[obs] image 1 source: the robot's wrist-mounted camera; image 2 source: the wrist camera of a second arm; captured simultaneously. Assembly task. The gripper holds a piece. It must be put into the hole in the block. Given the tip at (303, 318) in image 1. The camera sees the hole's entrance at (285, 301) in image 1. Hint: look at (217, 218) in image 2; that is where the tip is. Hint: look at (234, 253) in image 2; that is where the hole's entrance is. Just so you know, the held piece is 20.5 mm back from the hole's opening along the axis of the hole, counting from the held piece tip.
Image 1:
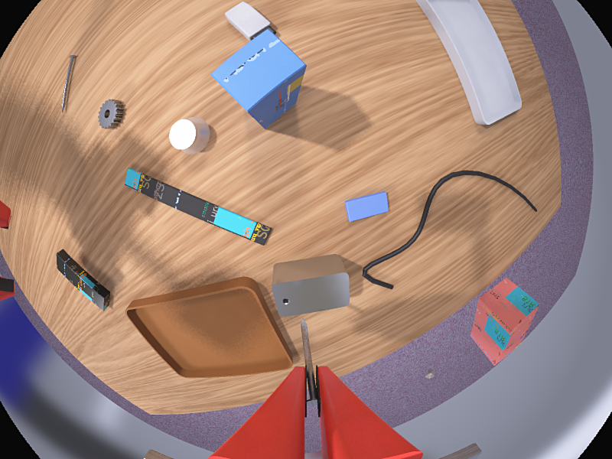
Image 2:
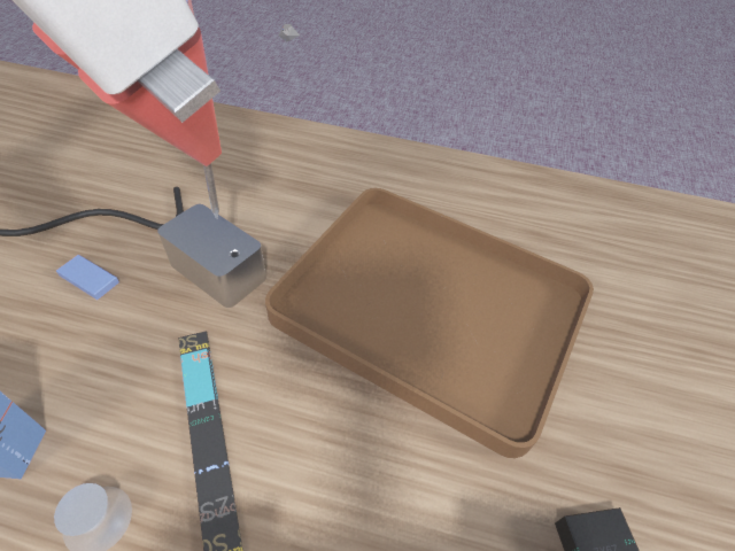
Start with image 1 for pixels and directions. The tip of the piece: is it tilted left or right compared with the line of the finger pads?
left

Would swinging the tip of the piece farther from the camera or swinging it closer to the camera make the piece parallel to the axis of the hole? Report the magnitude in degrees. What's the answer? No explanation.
farther, 3°

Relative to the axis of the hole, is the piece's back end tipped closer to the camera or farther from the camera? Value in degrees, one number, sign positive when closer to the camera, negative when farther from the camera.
-3

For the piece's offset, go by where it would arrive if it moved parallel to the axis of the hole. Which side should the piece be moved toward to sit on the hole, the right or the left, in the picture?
left

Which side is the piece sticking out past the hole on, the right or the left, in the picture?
right
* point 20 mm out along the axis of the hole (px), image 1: (286, 318)
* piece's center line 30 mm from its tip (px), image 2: (209, 176)
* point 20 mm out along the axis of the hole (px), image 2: (229, 230)
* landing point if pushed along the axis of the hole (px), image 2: (223, 242)
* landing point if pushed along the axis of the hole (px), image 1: (300, 300)

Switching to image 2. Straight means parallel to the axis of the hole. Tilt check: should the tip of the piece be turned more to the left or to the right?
right

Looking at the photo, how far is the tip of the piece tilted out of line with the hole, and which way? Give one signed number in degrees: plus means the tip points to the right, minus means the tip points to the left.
-3°
